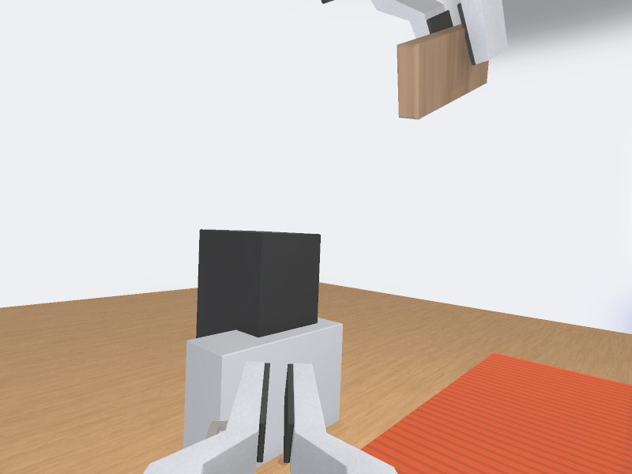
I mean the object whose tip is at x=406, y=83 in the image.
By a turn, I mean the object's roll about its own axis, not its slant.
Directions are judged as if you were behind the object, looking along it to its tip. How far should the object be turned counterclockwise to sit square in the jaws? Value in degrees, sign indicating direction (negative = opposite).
-17
